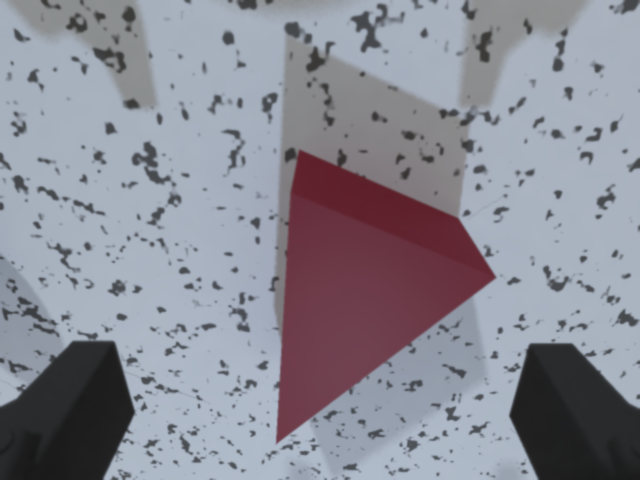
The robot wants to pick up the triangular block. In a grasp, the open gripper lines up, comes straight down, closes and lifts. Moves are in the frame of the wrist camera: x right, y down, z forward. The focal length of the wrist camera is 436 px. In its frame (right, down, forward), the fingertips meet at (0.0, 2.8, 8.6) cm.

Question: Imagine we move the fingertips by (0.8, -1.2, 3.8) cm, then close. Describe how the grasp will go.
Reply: It's held firmly, and lifts cleanly.
